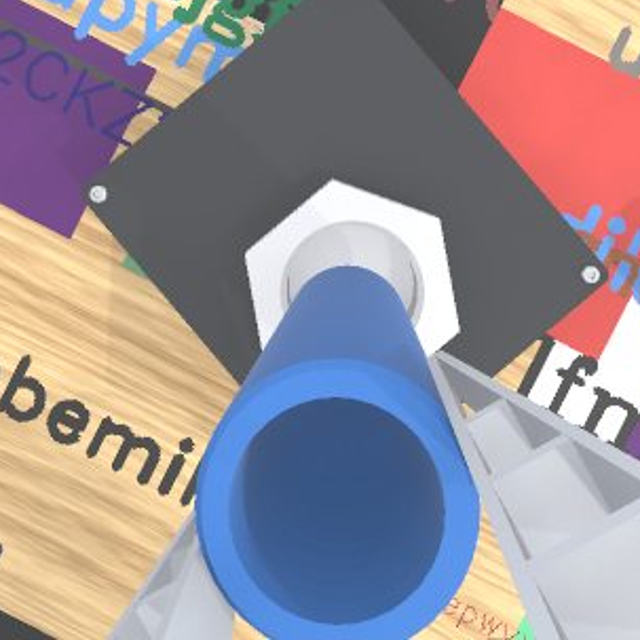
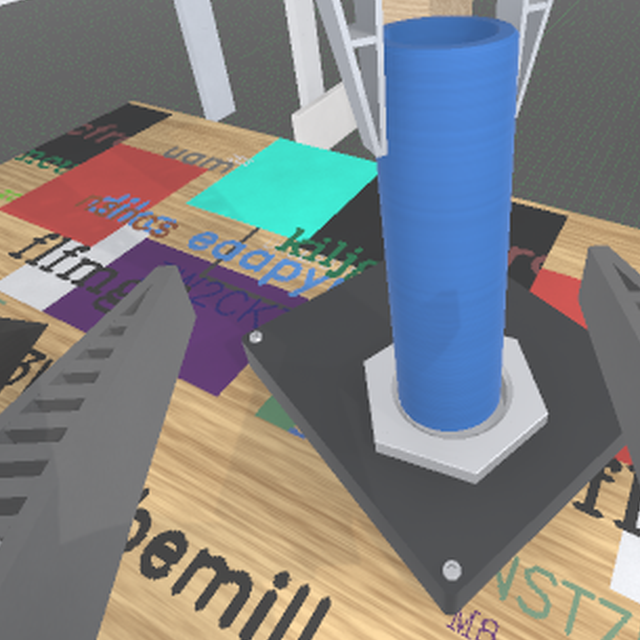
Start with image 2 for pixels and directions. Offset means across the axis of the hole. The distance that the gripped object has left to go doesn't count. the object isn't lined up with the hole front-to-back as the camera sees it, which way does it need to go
back, away from the camera
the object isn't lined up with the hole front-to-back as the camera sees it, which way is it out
forward, toward the camera
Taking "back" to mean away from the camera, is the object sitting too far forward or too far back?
too far forward
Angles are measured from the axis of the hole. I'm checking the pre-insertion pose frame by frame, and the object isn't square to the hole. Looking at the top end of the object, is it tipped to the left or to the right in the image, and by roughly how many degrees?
To the left, about 2°
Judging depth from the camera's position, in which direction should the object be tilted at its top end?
Toward the camera's position
